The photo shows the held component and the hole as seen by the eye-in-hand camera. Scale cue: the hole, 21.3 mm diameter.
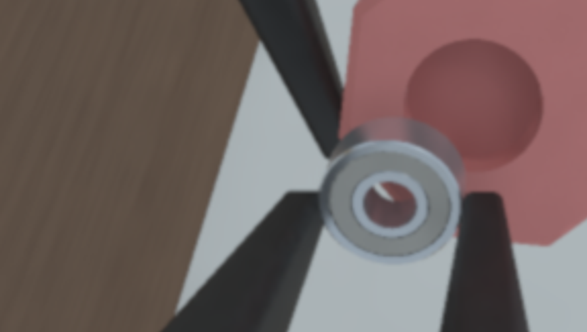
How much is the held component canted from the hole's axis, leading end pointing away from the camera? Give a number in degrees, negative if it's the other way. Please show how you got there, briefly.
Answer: If it were straight, the held component would be seen about 21° from end-on
It's seen about 30° from end-on
Its tail end leans 30 - 21 = 9° away from the camera, so its leading end points towards the camera
=> -9
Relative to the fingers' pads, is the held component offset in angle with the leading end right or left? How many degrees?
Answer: 0°
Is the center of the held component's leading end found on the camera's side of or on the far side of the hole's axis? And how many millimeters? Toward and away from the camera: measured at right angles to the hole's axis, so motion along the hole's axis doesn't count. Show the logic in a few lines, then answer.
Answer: Leading end at (397, 178), hole at (474, 106)
Gap along the axis ≈ 3.6 mm
Pushed straight in, it lands at (399, 170)
Its miss has a component of 69.7 px away from the camera
Scale that way ≈ 6.21 px/mm
Offset = 69.7 / 6.21 = 11.2 mm
=> Far side, 11.2 mm
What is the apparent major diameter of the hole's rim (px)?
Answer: 140 px
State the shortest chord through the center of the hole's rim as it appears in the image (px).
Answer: 133 px
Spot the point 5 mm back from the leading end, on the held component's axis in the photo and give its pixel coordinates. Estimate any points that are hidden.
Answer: (392, 195)
